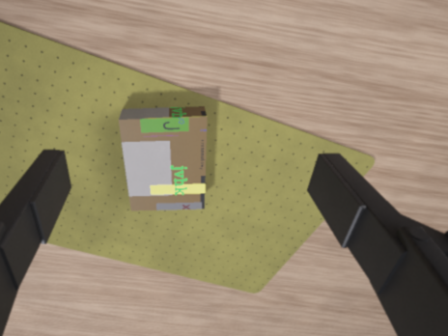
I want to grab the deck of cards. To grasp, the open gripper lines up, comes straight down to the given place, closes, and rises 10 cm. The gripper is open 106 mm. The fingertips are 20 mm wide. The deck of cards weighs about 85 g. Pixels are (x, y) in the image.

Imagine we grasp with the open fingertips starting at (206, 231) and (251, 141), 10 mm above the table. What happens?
The fingers miss it, and close on air.
